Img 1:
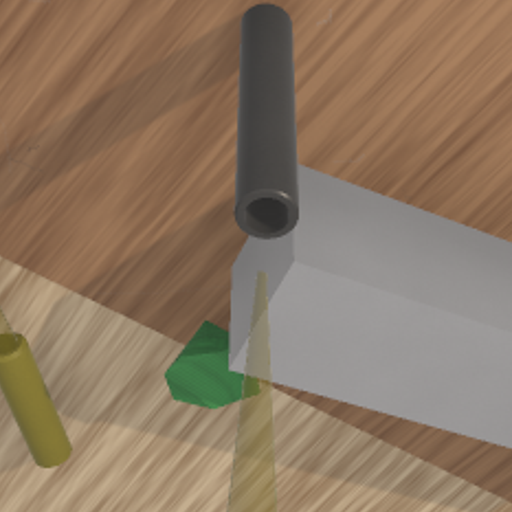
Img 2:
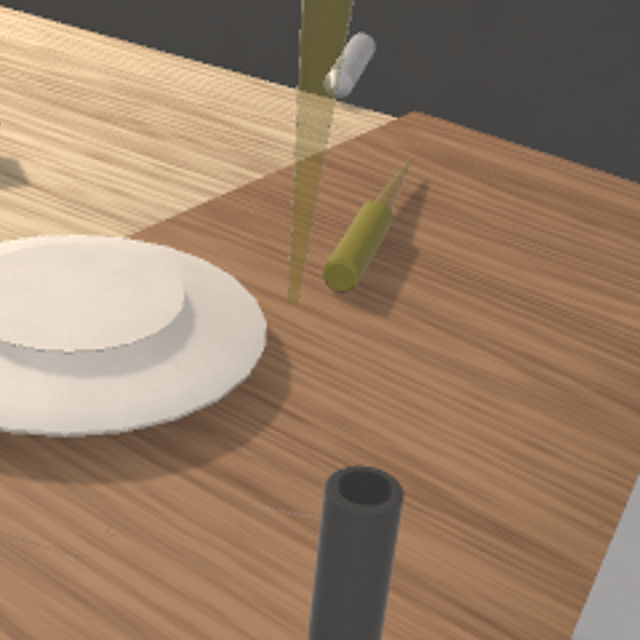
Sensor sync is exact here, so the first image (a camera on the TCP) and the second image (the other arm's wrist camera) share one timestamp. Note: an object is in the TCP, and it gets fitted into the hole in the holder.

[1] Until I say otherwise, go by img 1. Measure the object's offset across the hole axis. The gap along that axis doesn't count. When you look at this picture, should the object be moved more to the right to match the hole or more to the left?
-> right
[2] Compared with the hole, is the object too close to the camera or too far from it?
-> Too close
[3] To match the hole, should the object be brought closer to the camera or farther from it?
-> Farther
